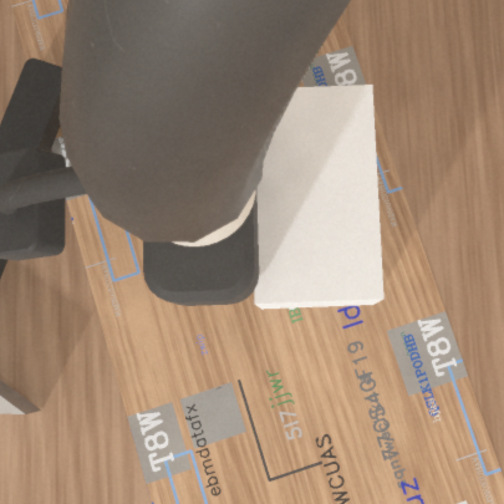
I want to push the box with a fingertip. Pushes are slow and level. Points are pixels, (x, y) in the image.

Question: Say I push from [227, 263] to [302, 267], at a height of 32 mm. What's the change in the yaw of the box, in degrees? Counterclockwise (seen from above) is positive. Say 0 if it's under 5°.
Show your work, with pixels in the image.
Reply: In the image, it goes mostly right.
The center of mass is at [314, 202].
The push's line passes below the center of mass.
Pushing right, below the center of mass, turns it counterclockwise.
Answer: 22
